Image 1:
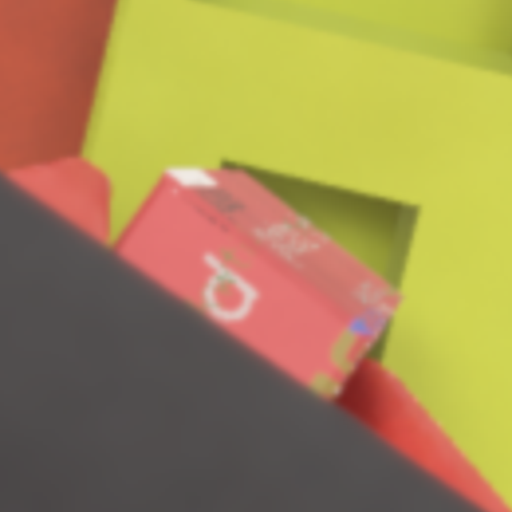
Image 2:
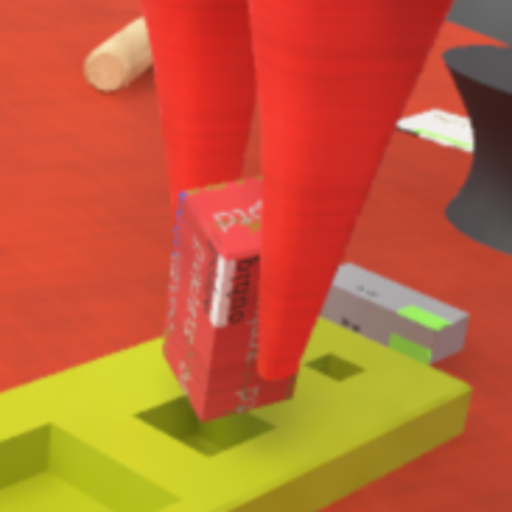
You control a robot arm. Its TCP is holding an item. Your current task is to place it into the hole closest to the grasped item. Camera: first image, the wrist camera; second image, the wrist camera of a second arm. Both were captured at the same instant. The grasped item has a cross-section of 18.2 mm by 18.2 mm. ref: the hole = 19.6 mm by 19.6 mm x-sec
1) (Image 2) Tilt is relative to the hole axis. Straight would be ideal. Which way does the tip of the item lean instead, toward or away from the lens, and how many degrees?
Away from the lens, 20°

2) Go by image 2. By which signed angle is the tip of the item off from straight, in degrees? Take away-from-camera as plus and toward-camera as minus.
+20°

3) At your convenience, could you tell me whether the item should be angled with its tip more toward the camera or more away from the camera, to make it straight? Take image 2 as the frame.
Toward

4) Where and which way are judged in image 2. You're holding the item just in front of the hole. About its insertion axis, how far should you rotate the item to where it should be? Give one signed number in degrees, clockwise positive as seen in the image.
-22°

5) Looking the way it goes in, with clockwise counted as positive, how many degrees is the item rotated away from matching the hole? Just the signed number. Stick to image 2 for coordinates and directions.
+22

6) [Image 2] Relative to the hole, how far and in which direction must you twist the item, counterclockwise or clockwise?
Twist it 22° counterclockwise.

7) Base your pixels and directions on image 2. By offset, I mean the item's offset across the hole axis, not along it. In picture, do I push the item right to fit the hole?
No

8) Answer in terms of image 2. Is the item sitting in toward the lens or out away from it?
in
